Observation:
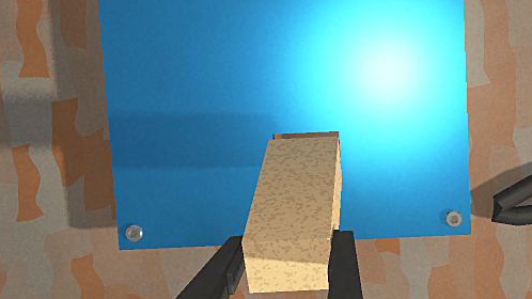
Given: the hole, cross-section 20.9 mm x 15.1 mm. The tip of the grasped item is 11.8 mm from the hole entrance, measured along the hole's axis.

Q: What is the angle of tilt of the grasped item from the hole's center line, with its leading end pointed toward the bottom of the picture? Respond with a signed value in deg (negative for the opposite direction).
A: -22
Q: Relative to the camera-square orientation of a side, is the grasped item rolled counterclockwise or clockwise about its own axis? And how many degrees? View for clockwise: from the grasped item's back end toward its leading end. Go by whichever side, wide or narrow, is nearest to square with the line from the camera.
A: counterclockwise, 13 degrees
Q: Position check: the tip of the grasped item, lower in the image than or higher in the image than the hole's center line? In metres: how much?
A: 0.000 m
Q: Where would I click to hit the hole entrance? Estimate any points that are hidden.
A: (307, 156)
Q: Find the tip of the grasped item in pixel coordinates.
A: (305, 159)
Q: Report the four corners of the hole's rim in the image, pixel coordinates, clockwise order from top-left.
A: (272, 134), (338, 131), (341, 178), (275, 181)
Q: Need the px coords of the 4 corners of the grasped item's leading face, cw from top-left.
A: (268, 139), (338, 136), (341, 179), (274, 182)
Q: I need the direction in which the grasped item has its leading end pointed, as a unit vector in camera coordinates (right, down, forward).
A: [-0.02, -0.46, 0.89]
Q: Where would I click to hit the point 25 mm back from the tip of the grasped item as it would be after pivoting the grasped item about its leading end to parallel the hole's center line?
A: (295, 171)
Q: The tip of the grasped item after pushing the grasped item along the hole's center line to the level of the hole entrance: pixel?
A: (310, 155)
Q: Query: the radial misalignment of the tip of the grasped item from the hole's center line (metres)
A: 0.001 m
